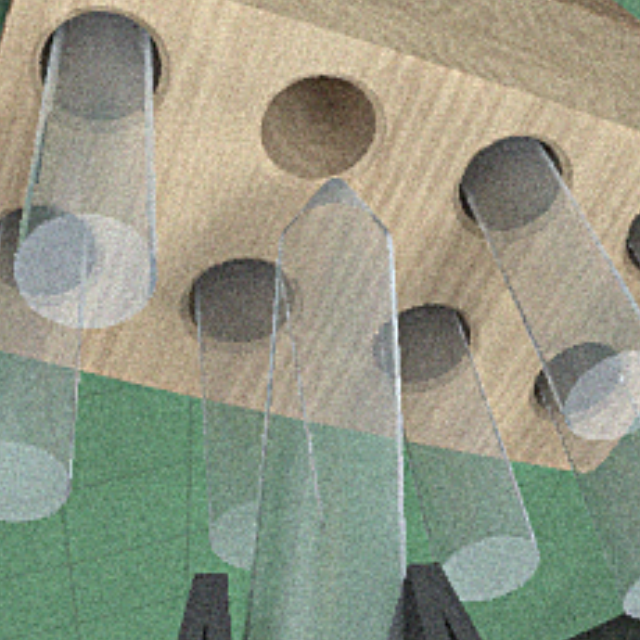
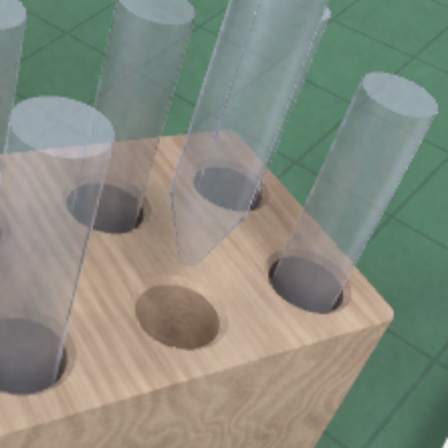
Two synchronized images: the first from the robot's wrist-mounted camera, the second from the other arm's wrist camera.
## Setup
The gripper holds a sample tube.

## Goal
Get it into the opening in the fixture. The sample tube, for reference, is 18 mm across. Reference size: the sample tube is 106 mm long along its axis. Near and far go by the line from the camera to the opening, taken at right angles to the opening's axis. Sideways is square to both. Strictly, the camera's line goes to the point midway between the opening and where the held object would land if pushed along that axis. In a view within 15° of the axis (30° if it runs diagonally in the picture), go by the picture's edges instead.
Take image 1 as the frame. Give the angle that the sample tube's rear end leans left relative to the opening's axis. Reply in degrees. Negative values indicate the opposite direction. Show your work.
Tip at [335, 188]
50 mm back along its center line: [333, 412]
If it were straight, that would be at [391, 391]
The difference has a component of 62.2 px left
At about 7.62 px/mm, that's 62.2 / 7.62 = 8.2 mm
Its rear end leans asin(8.2 / 50) = 9° that way, so its tip points right
Answer: 9
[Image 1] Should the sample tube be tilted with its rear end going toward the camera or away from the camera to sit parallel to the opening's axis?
Toward
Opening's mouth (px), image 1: [320, 133]
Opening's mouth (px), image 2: [179, 311]
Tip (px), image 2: [187, 261]
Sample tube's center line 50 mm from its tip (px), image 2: [258, 57]
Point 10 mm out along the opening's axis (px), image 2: [190, 281]
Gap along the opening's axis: 15.2 mm
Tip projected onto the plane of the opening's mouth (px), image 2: [171, 306]
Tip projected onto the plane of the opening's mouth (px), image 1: [322, 143]
